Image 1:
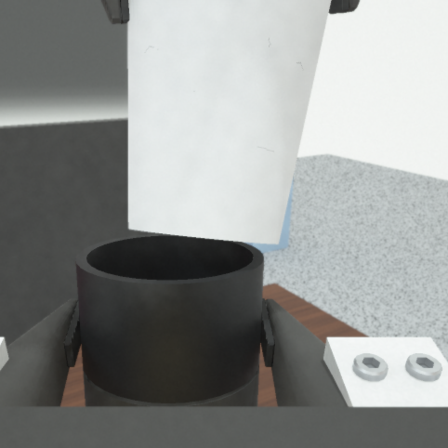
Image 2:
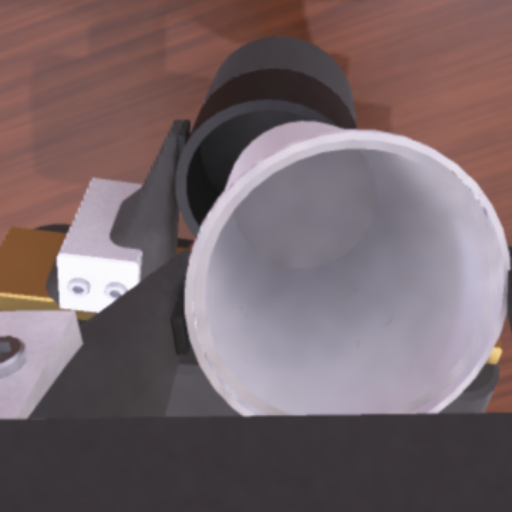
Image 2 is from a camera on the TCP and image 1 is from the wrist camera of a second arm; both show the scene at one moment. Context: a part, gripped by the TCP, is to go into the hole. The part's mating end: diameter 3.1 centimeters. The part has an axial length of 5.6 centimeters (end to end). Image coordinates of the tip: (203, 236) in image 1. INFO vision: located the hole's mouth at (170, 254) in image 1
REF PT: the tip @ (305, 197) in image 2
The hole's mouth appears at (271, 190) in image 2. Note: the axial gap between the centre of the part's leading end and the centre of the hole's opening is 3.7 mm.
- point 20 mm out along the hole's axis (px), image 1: (169, 156)
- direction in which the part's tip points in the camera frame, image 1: [-0.10, 0.99, 0.09]
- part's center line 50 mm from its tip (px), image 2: (347, 281)
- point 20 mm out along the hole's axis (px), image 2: (265, 234)
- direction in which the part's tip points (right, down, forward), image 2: [-0.22, -0.22, 0.95]
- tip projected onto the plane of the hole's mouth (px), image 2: (305, 190)
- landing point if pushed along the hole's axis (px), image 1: (203, 253)

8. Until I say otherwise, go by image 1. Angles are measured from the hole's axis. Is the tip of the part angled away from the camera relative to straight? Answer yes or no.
no

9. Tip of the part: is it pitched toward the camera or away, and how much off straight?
Toward, 11.8°

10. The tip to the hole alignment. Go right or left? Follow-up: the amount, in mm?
left, 7 mm

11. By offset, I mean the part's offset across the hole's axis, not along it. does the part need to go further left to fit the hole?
yes

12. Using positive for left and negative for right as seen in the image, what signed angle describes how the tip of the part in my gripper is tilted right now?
5.9°

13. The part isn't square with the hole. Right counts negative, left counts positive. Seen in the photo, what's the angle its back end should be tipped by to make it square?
5.9°

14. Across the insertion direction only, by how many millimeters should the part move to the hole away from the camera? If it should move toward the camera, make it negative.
-1 mm

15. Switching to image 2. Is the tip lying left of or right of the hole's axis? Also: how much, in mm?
right, 7 mm

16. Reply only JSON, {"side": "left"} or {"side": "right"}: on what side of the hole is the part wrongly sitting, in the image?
{"side": "right"}
